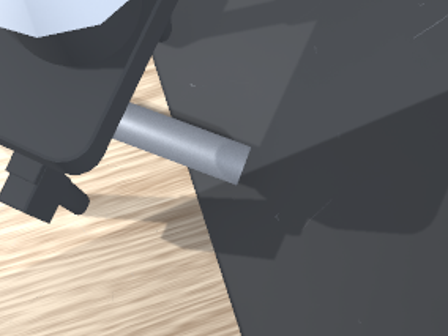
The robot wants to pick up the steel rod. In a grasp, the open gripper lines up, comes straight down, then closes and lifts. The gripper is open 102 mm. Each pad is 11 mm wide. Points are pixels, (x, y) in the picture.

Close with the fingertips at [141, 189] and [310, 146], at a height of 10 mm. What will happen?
A finger catches its edge, and pushes it aside.
